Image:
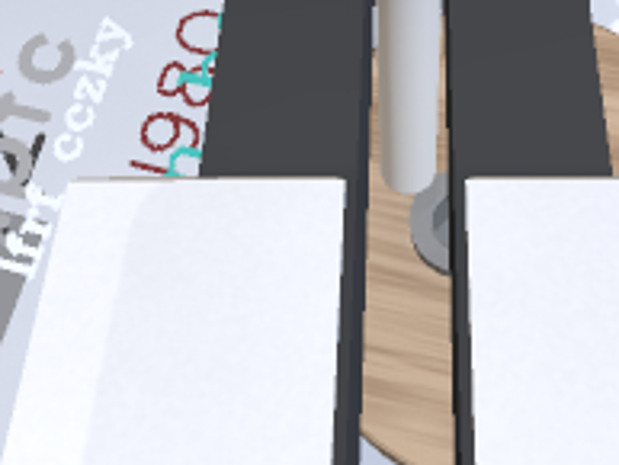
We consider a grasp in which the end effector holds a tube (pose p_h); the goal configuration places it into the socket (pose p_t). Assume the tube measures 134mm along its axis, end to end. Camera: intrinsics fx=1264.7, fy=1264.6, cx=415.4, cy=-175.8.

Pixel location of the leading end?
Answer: (408, 168)
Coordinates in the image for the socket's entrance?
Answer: (459, 219)
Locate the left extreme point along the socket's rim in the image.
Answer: (432, 219)
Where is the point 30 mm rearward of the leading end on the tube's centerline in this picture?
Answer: (408, 53)
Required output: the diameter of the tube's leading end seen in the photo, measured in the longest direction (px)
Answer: 55 px
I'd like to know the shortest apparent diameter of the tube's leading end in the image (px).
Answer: 49 px
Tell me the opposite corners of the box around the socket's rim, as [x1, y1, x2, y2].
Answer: [432, 192, 486, 247]
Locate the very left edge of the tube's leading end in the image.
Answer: (380, 168)
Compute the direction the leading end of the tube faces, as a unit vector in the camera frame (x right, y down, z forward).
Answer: [-0.01, 0.72, 0.70]
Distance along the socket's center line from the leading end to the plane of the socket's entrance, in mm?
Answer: Unclear when looking along the axis: about 18 to 42 mm. A side view would help.
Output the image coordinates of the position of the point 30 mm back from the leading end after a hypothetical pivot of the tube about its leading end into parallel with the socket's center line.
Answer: (399, 106)
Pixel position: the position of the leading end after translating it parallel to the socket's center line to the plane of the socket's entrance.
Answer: (414, 213)
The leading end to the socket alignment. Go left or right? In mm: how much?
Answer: Right, 7.8 mm
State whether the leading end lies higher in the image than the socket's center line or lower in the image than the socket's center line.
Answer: Higher
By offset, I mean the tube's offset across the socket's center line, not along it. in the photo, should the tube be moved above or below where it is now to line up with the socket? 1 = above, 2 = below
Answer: 2
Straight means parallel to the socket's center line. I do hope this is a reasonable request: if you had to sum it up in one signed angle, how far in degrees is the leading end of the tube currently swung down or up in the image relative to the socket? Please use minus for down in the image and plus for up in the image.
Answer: -15°
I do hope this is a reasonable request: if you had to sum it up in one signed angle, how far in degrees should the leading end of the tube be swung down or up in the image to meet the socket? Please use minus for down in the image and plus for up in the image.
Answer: +15°
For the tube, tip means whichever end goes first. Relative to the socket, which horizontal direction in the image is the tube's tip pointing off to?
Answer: Left
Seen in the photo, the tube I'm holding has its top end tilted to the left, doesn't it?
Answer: No
